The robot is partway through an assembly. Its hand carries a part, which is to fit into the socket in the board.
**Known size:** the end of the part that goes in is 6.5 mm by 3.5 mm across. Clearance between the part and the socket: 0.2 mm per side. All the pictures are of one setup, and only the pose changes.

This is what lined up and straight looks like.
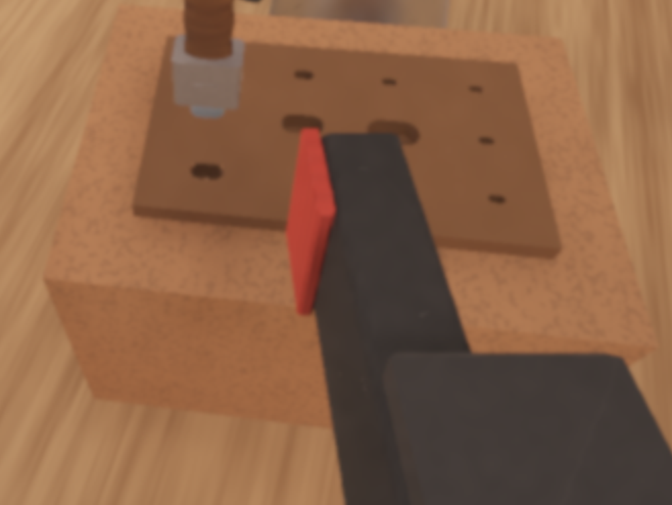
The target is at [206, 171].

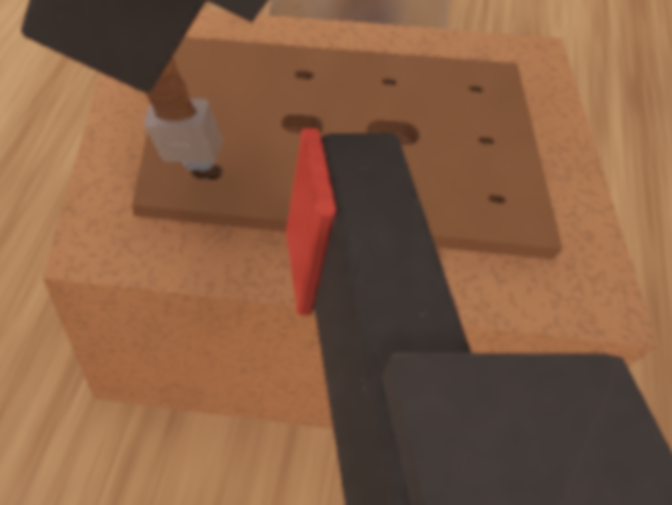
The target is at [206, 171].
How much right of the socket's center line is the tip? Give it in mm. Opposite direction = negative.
-1.6

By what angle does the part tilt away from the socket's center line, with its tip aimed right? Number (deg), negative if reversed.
15.9
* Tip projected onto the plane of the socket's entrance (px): [199, 176]
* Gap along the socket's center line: 4.9 mm

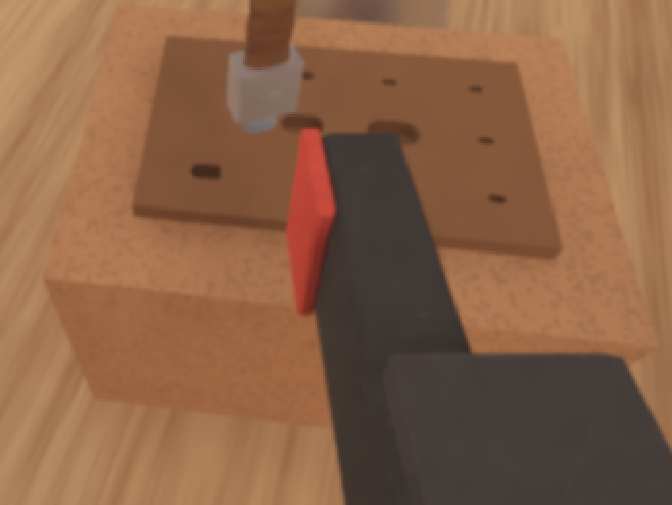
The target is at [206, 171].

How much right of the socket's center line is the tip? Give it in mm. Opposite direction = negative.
10.1

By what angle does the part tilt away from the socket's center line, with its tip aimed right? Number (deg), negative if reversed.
-0.6
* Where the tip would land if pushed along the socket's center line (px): [253, 178]
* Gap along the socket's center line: 18.5 mm

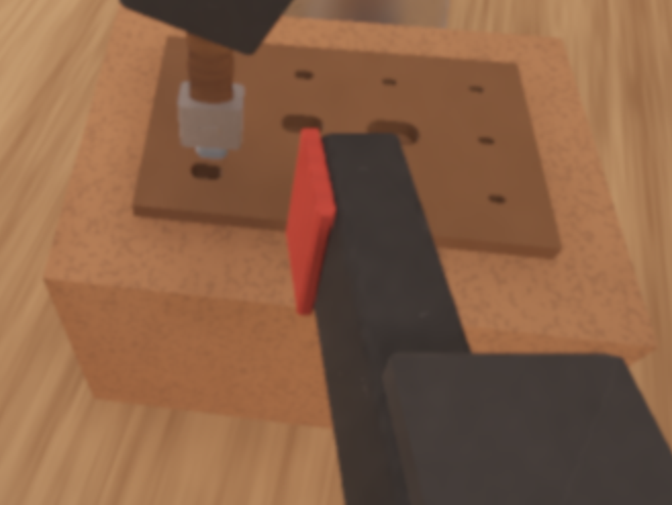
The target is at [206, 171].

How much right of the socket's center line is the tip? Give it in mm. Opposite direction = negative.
1.1

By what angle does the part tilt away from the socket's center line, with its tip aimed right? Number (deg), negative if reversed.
1.5
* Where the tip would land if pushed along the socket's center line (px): [211, 174]
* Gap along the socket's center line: 8.2 mm

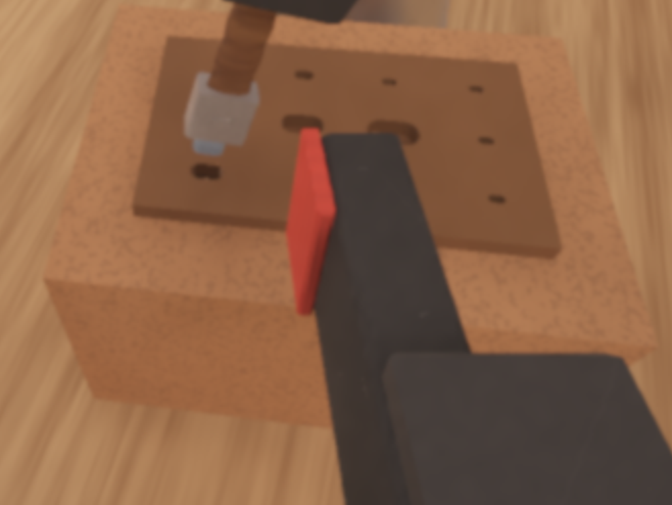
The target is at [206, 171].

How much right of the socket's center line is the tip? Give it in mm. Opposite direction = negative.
0.1

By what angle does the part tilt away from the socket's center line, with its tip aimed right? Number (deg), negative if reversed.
-13.5
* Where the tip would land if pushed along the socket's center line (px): [207, 171]
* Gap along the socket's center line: 8.2 mm

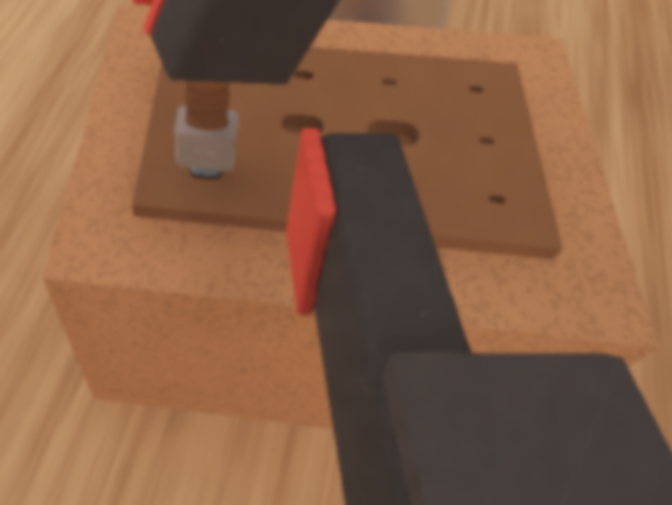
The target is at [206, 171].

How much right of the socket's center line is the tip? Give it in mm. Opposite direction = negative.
-0.2

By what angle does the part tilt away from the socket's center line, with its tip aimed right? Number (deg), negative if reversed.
-0.2
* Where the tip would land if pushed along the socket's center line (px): [205, 170]
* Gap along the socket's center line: 0.6 mm

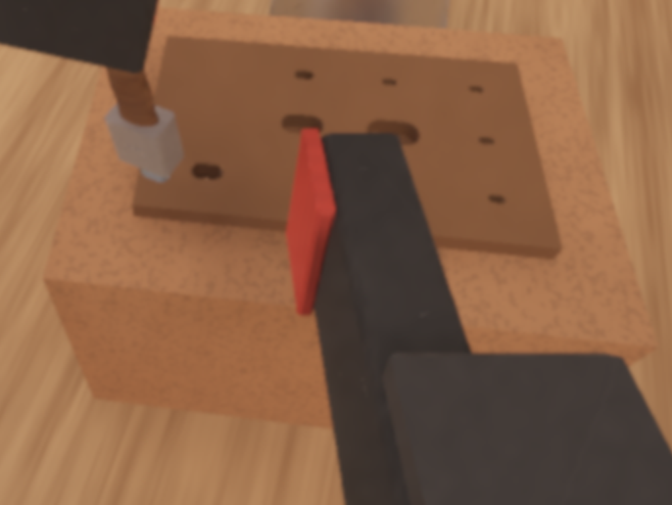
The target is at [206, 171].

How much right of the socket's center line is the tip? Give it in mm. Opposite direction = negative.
-10.5

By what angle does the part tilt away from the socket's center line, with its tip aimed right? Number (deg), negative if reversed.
7.9
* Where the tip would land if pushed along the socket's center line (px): [158, 197]
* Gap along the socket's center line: 9.3 mm

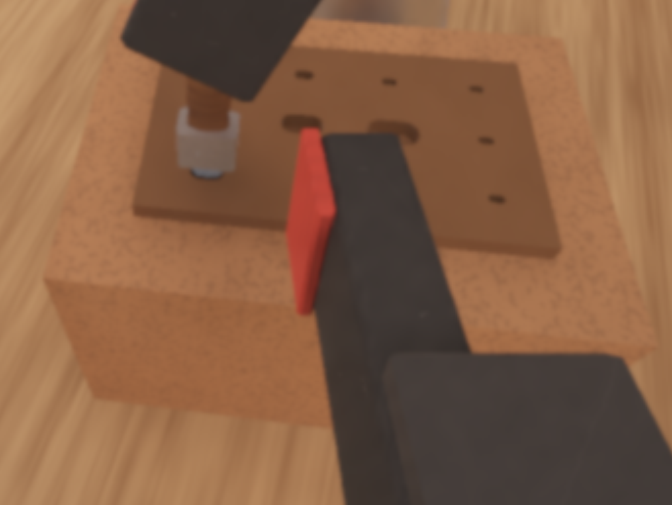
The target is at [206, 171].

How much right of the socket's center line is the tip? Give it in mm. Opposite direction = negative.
0.1

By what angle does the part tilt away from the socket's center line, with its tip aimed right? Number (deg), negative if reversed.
-0.1
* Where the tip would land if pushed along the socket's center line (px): [207, 170]
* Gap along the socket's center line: 0.2 mm
